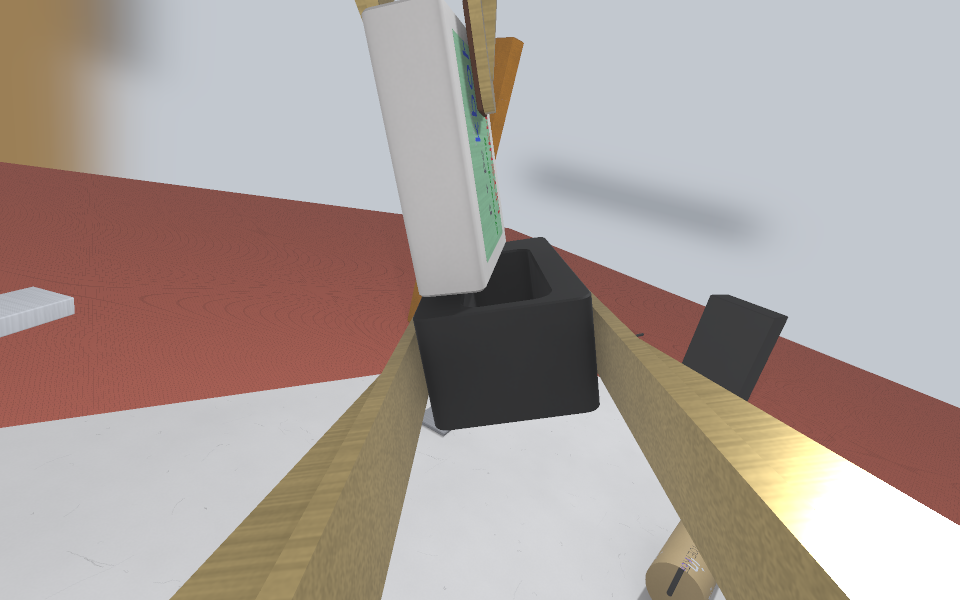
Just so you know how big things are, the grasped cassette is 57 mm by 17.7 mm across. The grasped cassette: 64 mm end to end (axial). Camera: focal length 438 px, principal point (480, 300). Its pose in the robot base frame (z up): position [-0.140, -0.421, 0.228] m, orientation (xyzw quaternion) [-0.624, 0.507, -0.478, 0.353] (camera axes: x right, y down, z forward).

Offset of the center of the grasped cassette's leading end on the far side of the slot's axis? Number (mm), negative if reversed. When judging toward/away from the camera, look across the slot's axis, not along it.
-0.2

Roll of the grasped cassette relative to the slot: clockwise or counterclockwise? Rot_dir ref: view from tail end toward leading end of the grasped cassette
Clockwise

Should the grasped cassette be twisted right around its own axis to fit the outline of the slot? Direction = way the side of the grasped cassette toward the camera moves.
Yes

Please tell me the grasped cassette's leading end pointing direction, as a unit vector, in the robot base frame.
[0.04, -0.38, -0.92]

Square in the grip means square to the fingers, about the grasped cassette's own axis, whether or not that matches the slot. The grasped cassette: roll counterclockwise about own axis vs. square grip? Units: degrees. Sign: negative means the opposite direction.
-4.2

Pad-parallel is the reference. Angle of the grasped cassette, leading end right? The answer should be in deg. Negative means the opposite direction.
-0.1

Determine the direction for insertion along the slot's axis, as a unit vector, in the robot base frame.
[0.01, -0.38, -0.93]

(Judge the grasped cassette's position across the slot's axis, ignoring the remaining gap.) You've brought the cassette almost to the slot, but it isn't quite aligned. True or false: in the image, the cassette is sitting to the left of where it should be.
True

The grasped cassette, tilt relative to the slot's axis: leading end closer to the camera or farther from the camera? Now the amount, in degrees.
Farther, 1.6°

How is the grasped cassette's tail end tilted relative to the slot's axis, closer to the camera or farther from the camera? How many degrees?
Closer, 1.6°

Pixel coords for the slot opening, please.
(501, 271)

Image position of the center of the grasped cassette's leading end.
(470, 264)

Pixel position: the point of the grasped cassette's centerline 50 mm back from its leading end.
(441, 89)

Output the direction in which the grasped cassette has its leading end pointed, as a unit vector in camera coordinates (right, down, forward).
[0.15, 0.93, 0.32]

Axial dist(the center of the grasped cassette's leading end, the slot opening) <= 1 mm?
No

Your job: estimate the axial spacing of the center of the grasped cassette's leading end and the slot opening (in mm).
3.8 mm

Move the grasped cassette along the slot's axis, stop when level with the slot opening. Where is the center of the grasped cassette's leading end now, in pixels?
(472, 276)

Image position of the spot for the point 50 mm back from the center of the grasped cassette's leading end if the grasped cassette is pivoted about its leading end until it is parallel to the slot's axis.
(442, 90)
